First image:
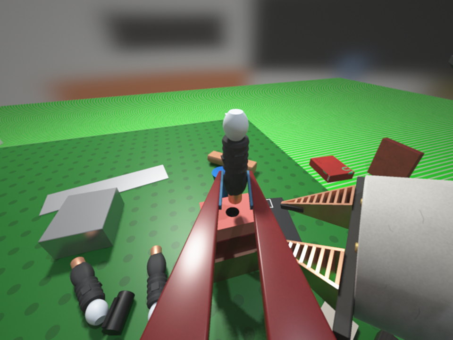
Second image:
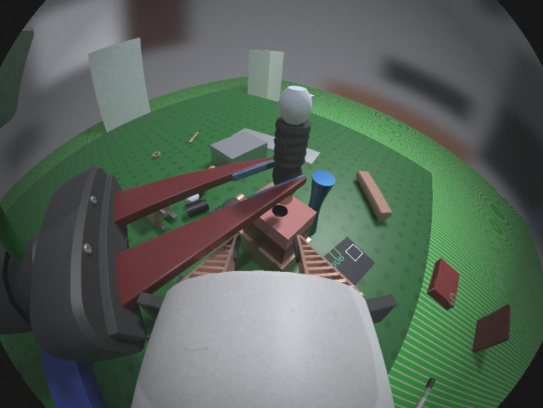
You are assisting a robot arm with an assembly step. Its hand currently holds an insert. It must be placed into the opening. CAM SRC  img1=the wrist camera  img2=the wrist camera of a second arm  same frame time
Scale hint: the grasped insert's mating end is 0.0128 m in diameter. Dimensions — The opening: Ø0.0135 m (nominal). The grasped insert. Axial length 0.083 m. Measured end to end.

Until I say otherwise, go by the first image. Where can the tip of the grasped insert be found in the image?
(235, 199)

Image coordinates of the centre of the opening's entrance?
(232, 211)

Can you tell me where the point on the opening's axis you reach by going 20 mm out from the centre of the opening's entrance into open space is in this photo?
(232, 196)

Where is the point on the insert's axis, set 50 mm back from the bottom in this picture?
(235, 153)

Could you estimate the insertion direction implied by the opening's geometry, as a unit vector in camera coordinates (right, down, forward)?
[0.02, 0.82, 0.57]

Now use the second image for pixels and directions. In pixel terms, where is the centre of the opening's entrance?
(279, 210)

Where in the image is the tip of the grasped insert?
(284, 199)

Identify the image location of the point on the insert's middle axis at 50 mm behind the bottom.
(291, 141)

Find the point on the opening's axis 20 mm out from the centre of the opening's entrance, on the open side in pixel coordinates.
(282, 193)

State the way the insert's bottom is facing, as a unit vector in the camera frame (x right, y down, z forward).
[-0.04, 0.66, 0.75]

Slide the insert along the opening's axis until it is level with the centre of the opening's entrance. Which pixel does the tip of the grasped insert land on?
(281, 212)

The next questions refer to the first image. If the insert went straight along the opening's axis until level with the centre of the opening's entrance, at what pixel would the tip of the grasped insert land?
(235, 211)

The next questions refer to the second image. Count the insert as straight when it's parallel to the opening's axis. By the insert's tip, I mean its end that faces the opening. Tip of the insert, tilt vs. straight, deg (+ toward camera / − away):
-2.5°

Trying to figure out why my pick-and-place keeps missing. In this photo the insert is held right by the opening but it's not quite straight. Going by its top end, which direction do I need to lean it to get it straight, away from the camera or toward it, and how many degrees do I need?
Away from the camera, 2.5°

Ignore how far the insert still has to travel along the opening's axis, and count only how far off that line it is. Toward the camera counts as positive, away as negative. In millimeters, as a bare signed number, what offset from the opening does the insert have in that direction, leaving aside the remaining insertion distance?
2.1

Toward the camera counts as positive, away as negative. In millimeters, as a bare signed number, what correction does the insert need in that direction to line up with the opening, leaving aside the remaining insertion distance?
-2.1

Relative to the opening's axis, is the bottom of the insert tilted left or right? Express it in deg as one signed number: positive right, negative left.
1.3

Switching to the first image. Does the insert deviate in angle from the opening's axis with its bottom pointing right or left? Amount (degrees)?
left, 1.0°

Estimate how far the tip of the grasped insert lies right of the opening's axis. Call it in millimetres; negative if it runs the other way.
2.7
